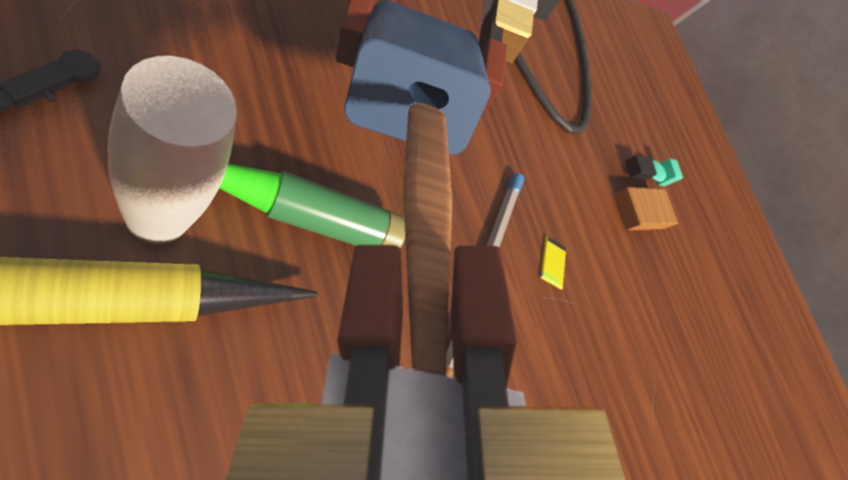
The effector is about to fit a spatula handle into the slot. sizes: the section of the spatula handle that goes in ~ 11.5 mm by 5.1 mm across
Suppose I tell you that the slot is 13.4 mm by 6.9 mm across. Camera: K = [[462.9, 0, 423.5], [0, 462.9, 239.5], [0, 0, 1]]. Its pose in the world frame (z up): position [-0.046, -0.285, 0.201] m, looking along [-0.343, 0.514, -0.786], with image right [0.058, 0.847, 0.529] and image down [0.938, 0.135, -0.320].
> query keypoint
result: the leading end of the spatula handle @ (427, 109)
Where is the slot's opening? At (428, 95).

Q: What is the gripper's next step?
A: It's lined up and straight, so guide it straight in.
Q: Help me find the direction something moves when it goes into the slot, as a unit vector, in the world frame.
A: [-0.87, 0.31, -0.39]
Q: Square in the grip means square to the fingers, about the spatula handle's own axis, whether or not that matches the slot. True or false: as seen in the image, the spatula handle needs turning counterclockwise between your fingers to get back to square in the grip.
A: True
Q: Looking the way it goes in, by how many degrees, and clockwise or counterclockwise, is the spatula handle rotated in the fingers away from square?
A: It's rotated 19° clockwise away from square.
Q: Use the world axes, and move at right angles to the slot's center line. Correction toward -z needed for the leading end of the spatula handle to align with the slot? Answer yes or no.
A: No
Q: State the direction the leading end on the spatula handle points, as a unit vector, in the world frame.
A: [-0.87, 0.31, -0.39]
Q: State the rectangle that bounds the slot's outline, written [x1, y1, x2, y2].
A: [408, 81, 449, 108]
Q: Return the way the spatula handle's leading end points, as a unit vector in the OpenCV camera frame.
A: [0.00, -0.65, 0.76]
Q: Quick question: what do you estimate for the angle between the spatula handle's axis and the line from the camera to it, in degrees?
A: 25 degrees
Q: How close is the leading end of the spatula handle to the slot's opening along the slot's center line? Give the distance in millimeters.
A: 9 mm
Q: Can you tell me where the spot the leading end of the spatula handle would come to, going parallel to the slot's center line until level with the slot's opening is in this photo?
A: (427, 97)
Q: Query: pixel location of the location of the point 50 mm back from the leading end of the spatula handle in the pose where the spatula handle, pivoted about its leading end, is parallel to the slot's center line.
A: (426, 208)
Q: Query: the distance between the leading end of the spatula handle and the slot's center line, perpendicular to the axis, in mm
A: 1 mm
